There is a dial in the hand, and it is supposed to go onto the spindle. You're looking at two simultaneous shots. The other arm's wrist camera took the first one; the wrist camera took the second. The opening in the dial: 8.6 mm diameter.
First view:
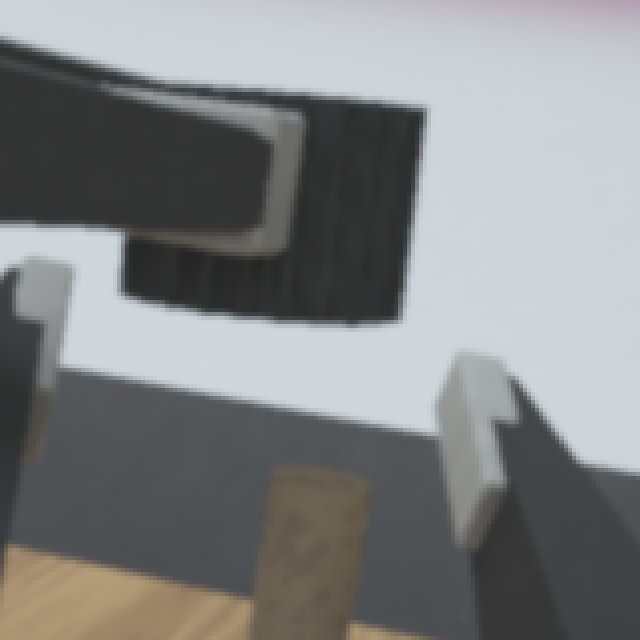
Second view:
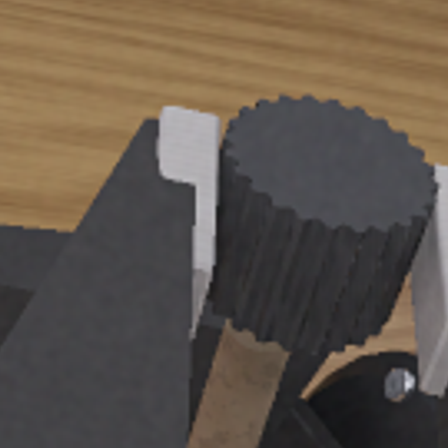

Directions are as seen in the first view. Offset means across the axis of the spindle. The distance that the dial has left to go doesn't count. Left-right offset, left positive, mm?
7.2 mm
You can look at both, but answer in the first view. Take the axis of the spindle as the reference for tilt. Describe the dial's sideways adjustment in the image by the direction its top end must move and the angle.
Right, 2.1°
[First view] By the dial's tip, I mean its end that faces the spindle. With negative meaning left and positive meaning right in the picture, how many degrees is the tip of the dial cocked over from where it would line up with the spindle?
2.1°
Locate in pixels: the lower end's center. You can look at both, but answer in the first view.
(259, 305)
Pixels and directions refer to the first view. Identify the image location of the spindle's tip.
(322, 478)
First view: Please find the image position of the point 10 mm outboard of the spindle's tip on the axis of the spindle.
(340, 359)
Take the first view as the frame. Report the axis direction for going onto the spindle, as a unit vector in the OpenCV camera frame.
[-0.13, 0.97, 0.20]
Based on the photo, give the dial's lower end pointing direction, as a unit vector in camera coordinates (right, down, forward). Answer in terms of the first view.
[-0.09, 0.98, 0.19]
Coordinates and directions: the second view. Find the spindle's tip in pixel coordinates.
(260, 329)
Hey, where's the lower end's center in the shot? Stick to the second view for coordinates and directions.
(290, 281)
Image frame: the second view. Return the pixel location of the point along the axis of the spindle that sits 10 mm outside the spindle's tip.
(281, 263)
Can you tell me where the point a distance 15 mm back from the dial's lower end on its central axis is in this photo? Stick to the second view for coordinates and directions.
(327, 175)
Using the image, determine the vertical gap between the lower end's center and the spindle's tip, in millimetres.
13.2 mm
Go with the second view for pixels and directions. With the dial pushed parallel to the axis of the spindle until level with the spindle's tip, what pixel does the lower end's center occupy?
(261, 370)
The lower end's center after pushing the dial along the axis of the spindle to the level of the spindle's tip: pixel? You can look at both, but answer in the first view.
(237, 460)
